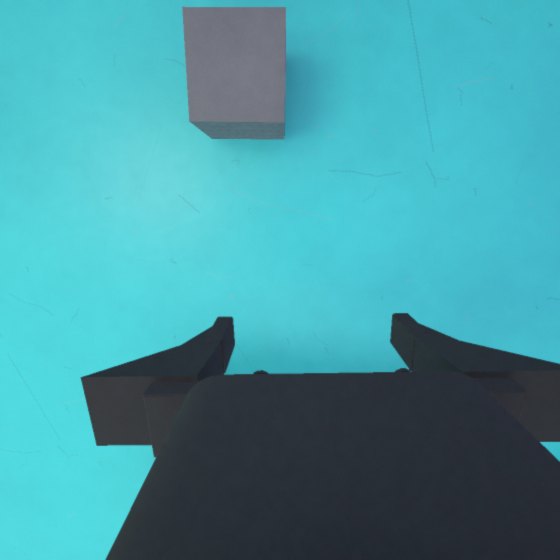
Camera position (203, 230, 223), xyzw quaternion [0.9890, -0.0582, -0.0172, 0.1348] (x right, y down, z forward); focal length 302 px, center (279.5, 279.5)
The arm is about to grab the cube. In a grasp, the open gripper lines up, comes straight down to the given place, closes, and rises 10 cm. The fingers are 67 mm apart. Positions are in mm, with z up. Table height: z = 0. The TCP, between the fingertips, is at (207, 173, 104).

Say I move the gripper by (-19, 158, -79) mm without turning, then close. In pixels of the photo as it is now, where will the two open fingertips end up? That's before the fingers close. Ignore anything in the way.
(177, 10) and (299, 5)

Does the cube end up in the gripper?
No

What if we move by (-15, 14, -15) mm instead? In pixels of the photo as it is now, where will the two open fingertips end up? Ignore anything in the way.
(204, 293) and (347, 290)

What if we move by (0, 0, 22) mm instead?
(224, 358) and (411, 355)

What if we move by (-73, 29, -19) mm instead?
(82, 274) and (221, 271)

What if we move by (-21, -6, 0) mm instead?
(189, 349) and (342, 346)

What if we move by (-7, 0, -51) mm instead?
(236, 295) and (349, 292)

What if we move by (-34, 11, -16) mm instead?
(165, 303) and (305, 301)

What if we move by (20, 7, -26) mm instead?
(280, 292) and (413, 289)

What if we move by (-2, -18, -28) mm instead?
(243, 339) and (369, 337)
